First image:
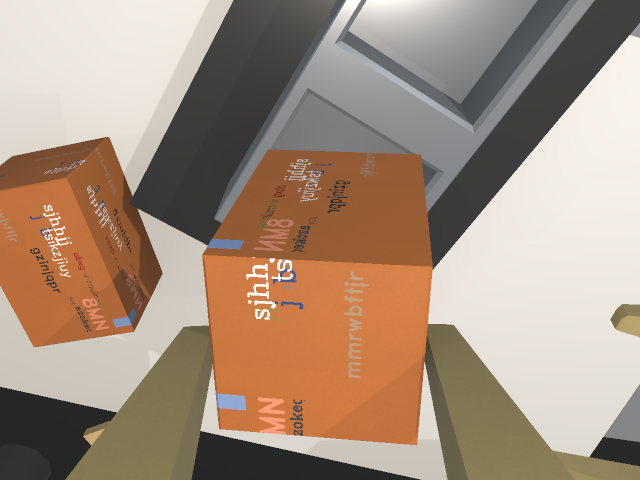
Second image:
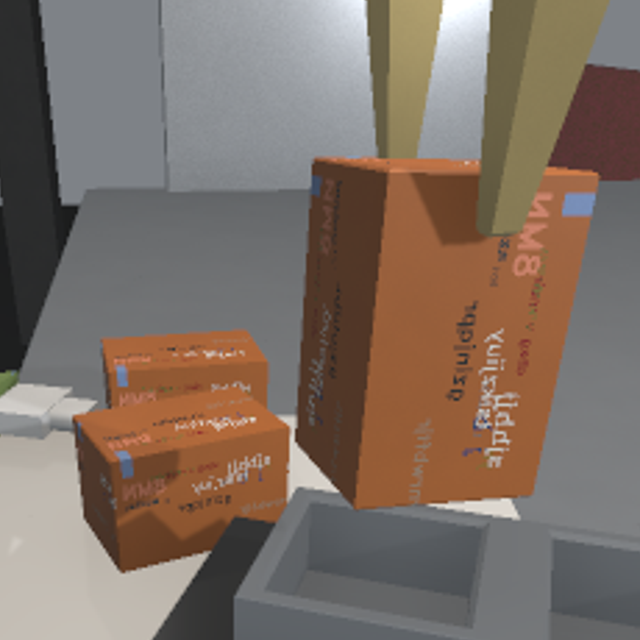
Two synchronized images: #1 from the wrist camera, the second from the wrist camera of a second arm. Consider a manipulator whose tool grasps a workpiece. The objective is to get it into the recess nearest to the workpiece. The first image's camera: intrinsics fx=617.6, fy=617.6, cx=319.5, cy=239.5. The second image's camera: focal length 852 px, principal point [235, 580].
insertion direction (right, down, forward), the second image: [0.00, 0.83, 0.56]
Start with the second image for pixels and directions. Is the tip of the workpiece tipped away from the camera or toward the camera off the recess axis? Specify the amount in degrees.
5.3° toward
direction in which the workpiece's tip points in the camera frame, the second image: [-0.03, 0.88, 0.48]
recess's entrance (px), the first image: [334, 194]
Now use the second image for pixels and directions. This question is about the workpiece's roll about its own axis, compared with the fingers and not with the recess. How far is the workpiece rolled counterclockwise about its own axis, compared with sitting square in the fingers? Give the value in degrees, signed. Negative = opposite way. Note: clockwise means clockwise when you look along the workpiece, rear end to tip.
-0.2
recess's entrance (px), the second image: [379, 553]
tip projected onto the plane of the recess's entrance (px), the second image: [394, 557]
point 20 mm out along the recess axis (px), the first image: [333, 215]
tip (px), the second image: [405, 469]
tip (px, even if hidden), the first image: [342, 221]
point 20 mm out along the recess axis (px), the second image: [385, 500]
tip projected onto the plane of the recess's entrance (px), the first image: [343, 186]
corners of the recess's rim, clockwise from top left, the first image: [309, 94], [437, 173], [355, 280], [235, 214]
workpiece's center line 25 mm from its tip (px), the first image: [336, 250]
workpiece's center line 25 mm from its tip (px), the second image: [416, 390]
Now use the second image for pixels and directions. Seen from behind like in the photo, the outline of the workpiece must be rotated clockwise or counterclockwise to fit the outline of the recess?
clockwise
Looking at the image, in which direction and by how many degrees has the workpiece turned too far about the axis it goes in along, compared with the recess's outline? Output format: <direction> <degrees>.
counterclockwise 31.9
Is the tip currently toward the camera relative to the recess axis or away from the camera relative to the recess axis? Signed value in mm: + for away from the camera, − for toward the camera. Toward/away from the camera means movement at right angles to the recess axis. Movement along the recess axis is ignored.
-1.7
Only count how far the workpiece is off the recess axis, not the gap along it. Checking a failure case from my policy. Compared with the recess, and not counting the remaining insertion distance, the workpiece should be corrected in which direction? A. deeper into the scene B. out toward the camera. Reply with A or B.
A
